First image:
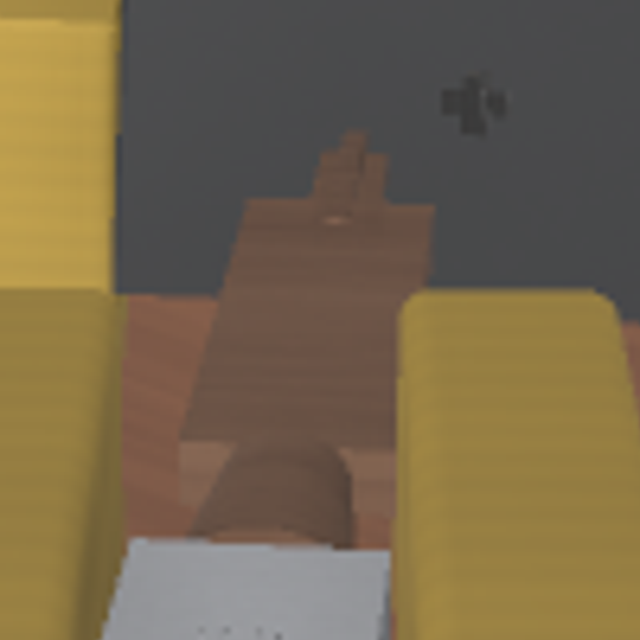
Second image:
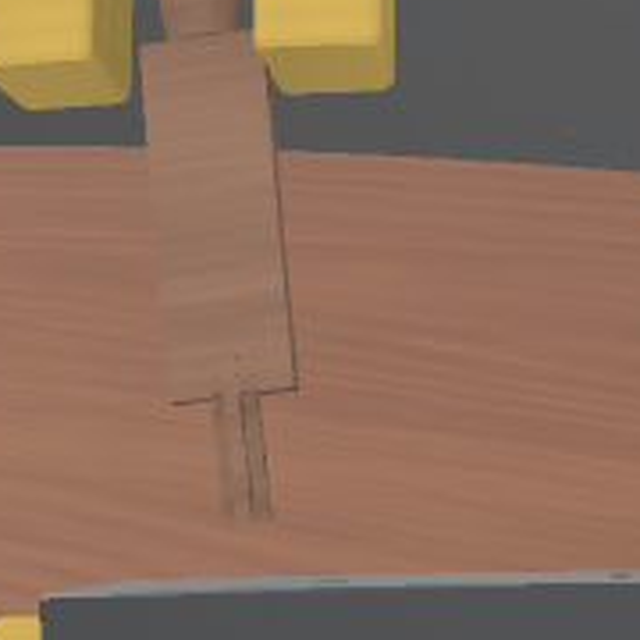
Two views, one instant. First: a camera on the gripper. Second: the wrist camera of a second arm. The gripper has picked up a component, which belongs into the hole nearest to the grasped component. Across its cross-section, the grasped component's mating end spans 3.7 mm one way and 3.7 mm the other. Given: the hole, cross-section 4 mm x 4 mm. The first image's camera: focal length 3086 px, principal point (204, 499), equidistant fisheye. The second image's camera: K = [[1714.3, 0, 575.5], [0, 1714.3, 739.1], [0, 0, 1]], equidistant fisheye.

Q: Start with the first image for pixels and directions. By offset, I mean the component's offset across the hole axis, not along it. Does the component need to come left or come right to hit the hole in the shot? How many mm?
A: Right, 7.1 mm
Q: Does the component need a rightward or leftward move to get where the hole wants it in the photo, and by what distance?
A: Rightward, 7.1 mm
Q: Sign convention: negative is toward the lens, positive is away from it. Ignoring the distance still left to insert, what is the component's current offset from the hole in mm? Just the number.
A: 1.2
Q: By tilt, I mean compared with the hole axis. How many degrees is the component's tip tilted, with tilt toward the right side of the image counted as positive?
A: 5°
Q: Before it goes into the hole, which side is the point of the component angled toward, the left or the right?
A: It's angled toward the right.
